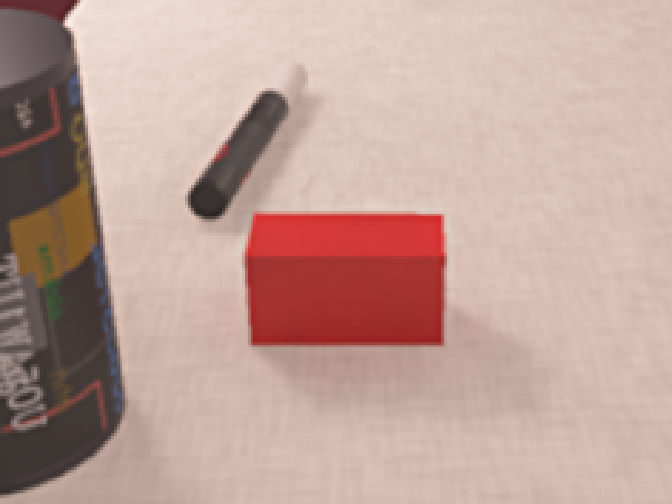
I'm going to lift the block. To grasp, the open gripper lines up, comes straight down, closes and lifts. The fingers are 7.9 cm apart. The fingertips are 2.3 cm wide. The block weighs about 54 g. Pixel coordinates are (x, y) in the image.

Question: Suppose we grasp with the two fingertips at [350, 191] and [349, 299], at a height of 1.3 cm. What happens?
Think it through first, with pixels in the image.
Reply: Way in: a finger hits the block at [384, 246].
Answer: A finger hits the block on the way in.
